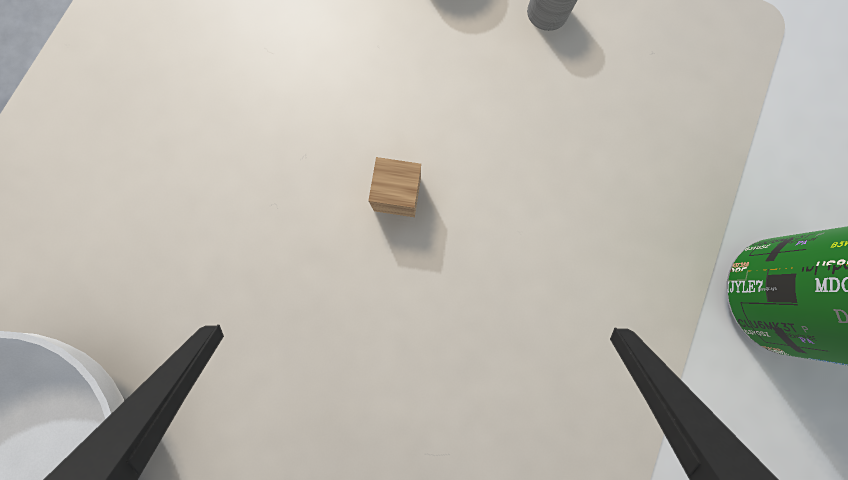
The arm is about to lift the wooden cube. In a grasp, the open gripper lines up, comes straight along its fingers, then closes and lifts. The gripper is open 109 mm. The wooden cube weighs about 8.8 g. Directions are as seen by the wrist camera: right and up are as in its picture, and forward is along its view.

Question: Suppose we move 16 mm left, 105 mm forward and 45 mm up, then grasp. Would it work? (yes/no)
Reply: yes

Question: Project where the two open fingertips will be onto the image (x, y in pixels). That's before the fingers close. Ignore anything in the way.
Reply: (297, 204) and (487, 206)
